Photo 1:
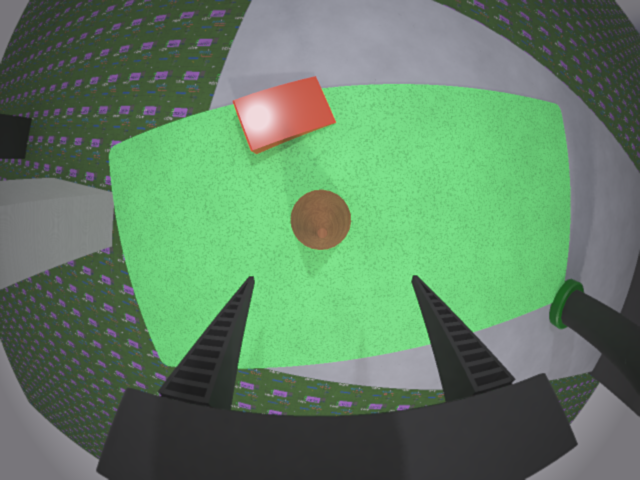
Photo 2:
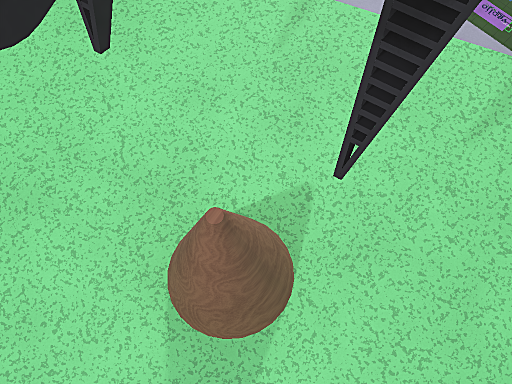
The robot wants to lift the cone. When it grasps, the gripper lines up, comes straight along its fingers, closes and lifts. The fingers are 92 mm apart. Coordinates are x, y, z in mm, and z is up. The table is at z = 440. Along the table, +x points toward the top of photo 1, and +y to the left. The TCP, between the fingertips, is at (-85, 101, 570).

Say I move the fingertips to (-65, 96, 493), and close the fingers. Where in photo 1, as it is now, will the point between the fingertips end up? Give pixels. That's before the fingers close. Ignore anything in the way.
(334, 225)

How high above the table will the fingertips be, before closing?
53 mm

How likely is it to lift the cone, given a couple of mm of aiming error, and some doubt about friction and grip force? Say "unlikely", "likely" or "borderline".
likely

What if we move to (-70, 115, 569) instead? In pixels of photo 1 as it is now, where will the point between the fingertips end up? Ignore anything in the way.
(308, 254)

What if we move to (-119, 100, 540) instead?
(332, 310)

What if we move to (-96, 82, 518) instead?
(353, 270)

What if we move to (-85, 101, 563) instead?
(333, 275)
